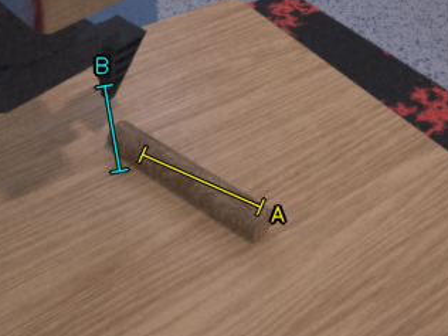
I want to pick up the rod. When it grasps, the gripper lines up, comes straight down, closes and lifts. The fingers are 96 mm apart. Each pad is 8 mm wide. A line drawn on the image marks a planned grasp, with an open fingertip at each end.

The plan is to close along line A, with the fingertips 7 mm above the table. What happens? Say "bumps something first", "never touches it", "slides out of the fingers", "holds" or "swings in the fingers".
bumps something first
